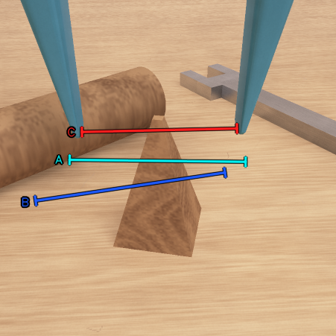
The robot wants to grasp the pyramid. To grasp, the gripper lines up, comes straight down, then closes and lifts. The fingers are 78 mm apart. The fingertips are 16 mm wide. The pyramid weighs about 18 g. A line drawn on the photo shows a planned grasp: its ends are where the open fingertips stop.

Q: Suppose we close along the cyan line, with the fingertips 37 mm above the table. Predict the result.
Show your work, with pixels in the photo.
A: Open fingertips: (69, 159) and (245, 161)
Way in: clear.
The fingers overlap it by 21 mm from their tips.
Width at the pads: 17 mm
Once gripped, the pads press on it about 15° from head-on.
Weight: about 18 g
Center of mass: (159, 199), 1 mm horizontally from the middle of where it's gripped
The pads can hold that.
Answer: It's held firmly, and lifts cleanly.
